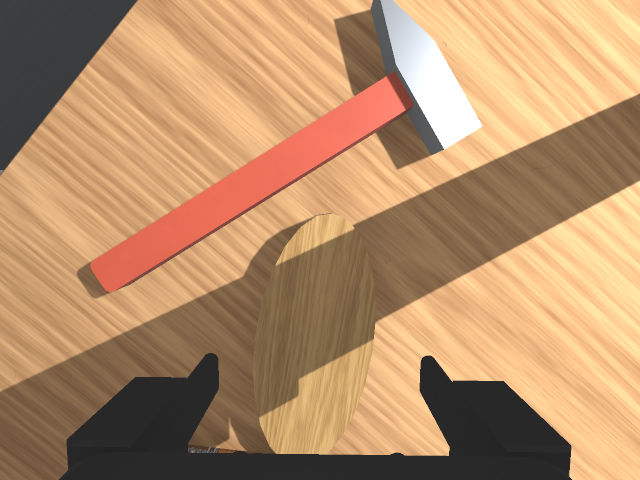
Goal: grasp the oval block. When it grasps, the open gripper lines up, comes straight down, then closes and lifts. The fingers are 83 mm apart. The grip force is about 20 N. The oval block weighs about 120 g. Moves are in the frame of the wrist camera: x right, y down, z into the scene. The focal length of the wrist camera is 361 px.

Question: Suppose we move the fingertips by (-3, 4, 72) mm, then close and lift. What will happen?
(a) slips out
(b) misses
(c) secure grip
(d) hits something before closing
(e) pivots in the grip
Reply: c

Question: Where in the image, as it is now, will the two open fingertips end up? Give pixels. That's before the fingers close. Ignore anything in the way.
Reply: (247, 335) and (382, 337)

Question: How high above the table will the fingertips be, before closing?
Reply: 11 mm

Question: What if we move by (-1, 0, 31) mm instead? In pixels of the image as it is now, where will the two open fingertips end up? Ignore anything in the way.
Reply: (235, 349) and (400, 351)

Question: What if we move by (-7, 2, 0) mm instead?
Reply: (203, 376) and (403, 378)

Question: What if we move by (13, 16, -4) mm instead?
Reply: (248, 414) and (452, 417)
